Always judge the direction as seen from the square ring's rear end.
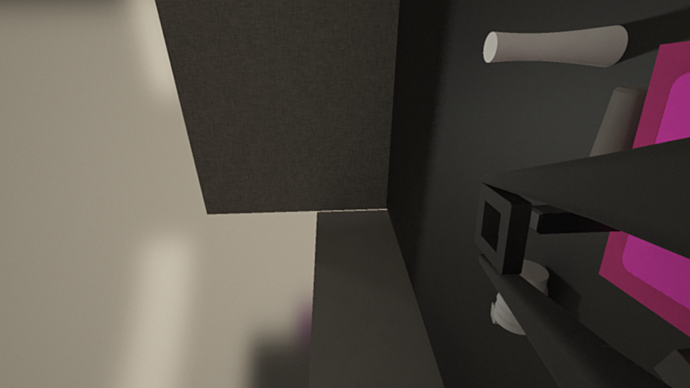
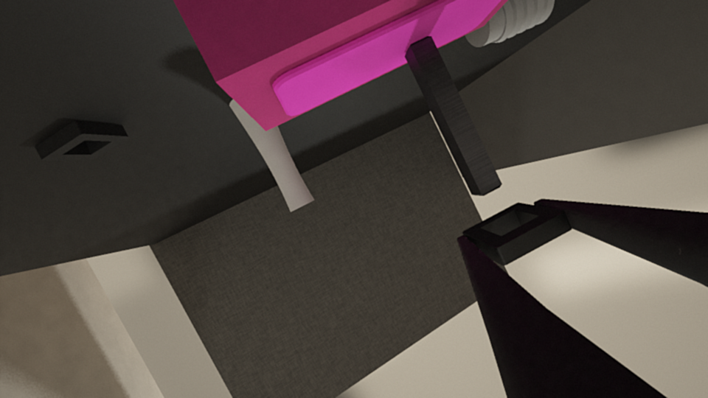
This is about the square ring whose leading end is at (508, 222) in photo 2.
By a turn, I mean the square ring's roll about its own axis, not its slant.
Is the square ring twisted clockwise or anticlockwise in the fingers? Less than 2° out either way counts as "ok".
clockwise

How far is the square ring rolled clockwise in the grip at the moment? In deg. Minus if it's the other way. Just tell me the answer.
8
